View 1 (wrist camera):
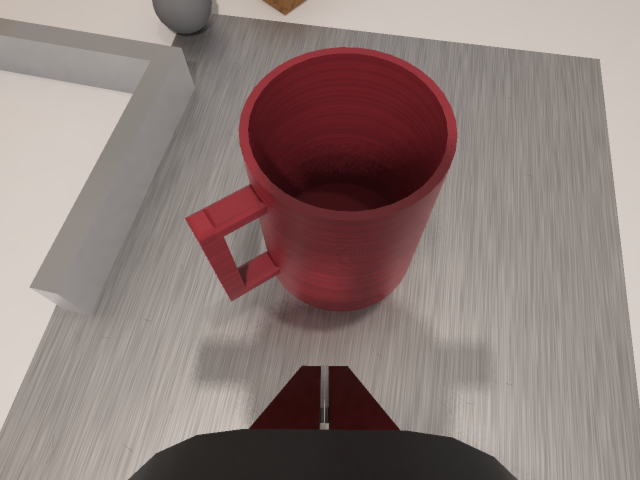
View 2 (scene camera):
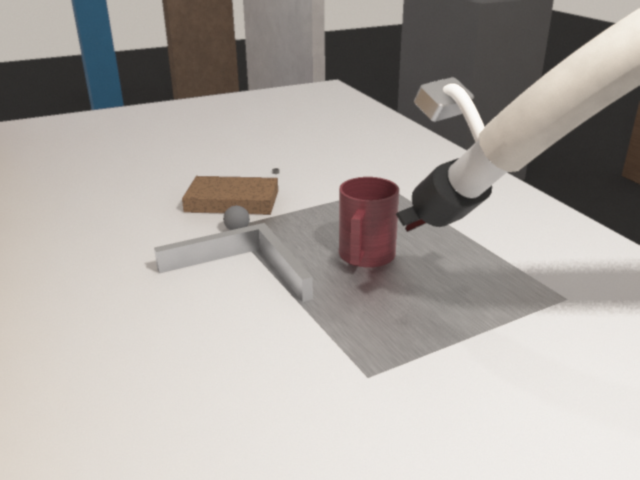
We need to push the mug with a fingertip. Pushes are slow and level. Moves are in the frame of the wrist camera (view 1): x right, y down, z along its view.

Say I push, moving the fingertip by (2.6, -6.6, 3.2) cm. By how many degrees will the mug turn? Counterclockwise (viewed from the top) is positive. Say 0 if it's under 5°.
23
